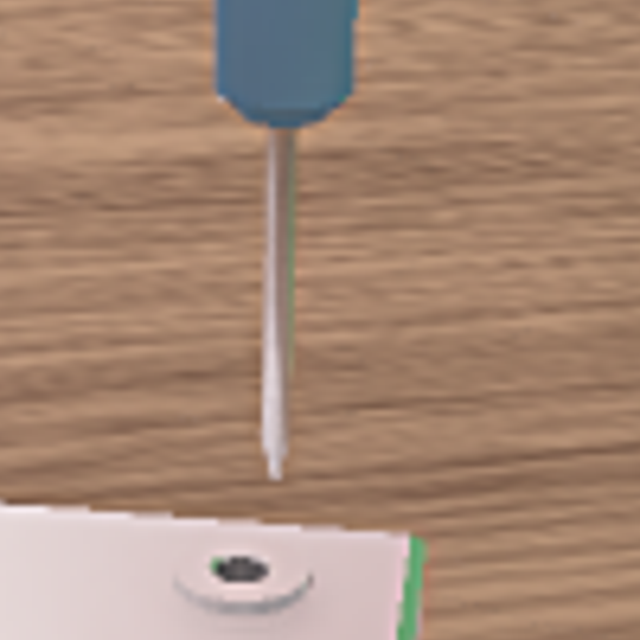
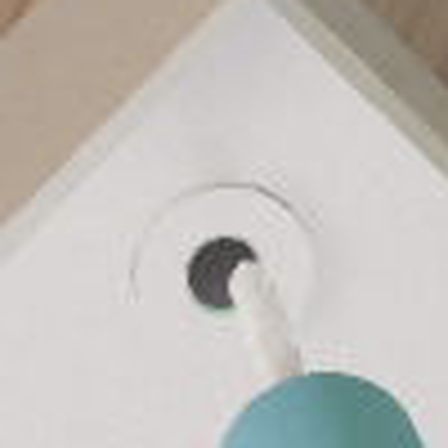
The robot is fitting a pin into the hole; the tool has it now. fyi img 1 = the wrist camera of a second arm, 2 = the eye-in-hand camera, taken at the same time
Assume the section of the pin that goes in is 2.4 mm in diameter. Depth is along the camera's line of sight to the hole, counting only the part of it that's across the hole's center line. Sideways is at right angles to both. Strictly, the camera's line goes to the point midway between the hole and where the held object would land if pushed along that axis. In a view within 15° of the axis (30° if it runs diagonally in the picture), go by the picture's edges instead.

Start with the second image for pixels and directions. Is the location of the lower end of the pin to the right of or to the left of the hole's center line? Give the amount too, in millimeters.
1 mm right
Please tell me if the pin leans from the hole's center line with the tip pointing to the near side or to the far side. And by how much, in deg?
0°
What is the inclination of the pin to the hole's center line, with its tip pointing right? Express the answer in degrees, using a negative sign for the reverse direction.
0
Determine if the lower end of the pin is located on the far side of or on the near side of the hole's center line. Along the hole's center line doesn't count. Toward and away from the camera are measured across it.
Near side
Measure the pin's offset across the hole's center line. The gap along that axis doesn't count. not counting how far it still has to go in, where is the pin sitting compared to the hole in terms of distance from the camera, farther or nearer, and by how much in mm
nearer, 3 mm
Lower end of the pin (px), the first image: (274, 479)
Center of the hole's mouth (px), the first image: (241, 567)
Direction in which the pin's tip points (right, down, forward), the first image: [-0.04, 0.84, 0.54]
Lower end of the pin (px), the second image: (242, 263)
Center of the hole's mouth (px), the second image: (224, 275)
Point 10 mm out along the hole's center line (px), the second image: (244, 330)
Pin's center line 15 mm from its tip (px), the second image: (275, 351)
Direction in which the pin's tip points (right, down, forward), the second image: [0.00, -0.48, 0.88]
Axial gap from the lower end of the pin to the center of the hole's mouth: 7 mm
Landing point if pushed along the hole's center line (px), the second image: (228, 225)
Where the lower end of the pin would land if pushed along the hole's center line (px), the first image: (273, 557)
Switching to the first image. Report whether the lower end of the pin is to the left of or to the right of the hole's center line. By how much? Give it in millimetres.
3 mm right
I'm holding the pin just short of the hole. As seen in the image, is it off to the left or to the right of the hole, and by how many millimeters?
To the right, 3 mm
